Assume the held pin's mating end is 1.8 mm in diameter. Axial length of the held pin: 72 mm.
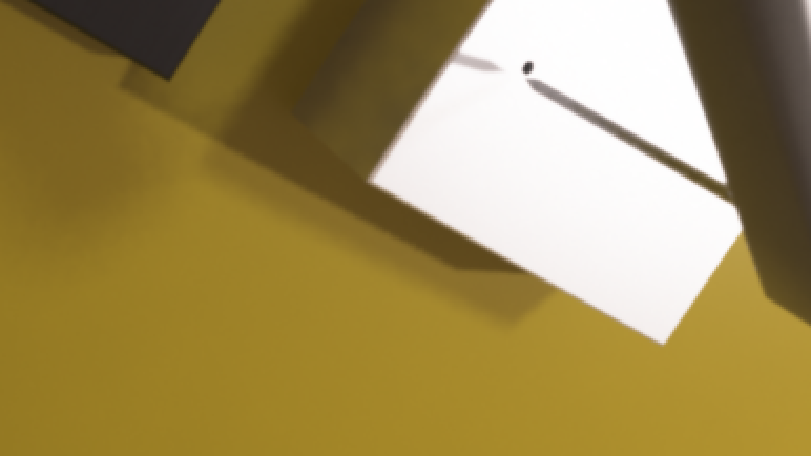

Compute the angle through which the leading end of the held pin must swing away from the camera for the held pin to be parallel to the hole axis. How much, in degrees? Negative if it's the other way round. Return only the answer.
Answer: -2
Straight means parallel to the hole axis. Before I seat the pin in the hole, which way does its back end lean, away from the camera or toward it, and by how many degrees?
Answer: Toward the camera, by 2 degrees.
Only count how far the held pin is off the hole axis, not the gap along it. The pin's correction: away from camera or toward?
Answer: Away from the camera.
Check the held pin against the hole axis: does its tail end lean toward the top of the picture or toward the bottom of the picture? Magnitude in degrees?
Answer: 1 deg up
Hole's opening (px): (528, 67)
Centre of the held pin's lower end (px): (525, 78)
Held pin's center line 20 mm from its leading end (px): (611, 128)
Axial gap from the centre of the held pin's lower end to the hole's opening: 2.0 mm
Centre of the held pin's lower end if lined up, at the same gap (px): (536, 72)
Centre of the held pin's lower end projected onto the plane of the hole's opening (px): (517, 74)
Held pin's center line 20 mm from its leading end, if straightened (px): (613, 133)
